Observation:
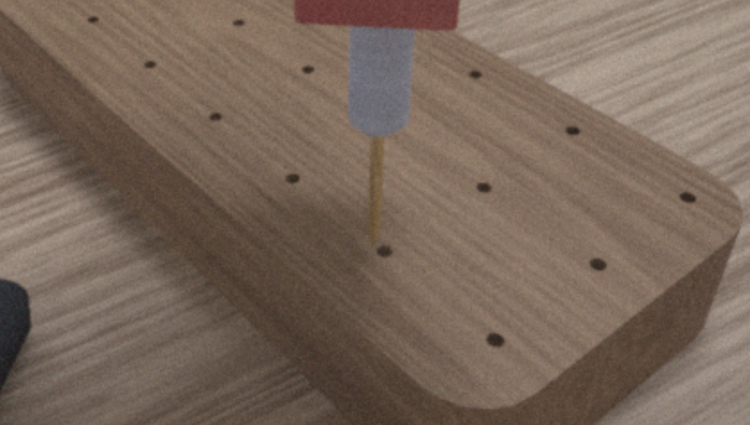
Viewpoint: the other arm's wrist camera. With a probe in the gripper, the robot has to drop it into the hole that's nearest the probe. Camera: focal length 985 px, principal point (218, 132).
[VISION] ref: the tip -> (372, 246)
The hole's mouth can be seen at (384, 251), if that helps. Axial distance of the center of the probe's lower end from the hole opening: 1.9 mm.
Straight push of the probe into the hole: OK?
No. Tilt the probe's tail end 7° towards the camera, pivoting on its tip. Move the probe 2.1 mm right and 0.7 mm away from the camera. Then slide it straight in.
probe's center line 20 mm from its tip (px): (376, 152)
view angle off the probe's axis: 51°
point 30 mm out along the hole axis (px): (390, 121)
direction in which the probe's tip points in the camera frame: [0.05, 0.85, 0.53]
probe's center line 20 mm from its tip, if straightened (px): (376, 161)
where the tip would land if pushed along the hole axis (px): (372, 253)
